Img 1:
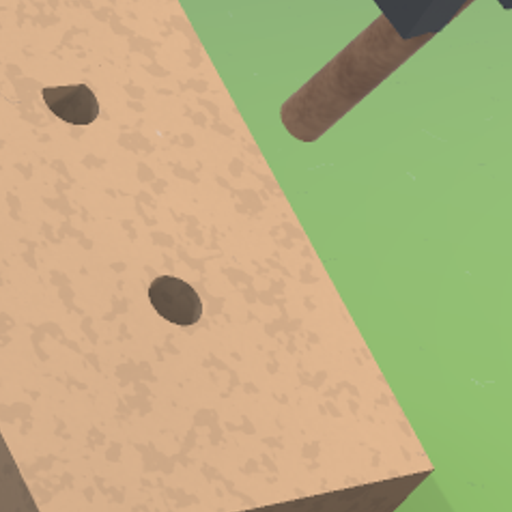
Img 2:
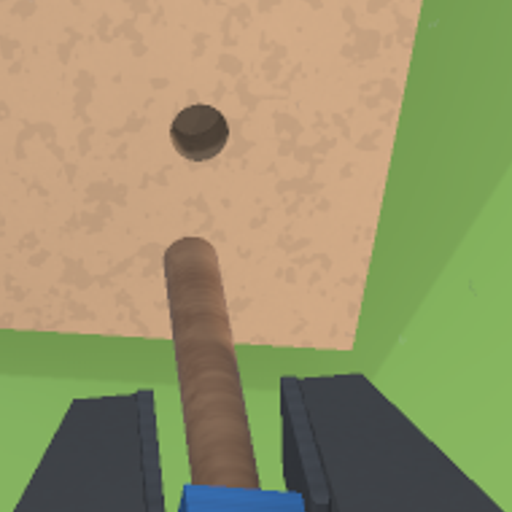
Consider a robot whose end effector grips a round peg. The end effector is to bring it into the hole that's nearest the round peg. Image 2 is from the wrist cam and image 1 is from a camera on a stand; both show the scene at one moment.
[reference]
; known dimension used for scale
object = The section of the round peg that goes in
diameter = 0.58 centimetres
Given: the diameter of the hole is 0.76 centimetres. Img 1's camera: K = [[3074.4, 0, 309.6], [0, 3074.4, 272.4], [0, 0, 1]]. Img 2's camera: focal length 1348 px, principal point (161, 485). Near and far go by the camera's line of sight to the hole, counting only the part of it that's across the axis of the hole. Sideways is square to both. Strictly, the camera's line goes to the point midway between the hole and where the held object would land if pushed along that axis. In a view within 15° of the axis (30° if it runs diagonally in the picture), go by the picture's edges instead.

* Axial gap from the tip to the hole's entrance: 39.0 mm
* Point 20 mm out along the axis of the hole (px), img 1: (249, 208)
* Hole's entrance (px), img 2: (199, 133)
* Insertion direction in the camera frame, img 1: [-0.48, 0.57, 0.67]
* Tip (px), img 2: (190, 260)
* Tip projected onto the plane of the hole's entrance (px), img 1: (152, 307)
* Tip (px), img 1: (300, 120)
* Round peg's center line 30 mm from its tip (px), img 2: (218, 441)
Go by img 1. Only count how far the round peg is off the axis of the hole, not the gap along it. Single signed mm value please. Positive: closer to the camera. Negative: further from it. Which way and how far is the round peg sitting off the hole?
3.6
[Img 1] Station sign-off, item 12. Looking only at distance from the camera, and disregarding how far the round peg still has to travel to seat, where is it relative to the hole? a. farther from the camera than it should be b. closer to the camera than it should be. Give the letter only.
b
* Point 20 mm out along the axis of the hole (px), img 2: (212, 191)
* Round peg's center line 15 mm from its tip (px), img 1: (374, 55)
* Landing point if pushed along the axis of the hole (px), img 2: (168, 134)
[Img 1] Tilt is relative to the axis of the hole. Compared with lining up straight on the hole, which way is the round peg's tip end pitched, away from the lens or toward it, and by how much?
Away from the lens, 3°
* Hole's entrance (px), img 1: (175, 300)
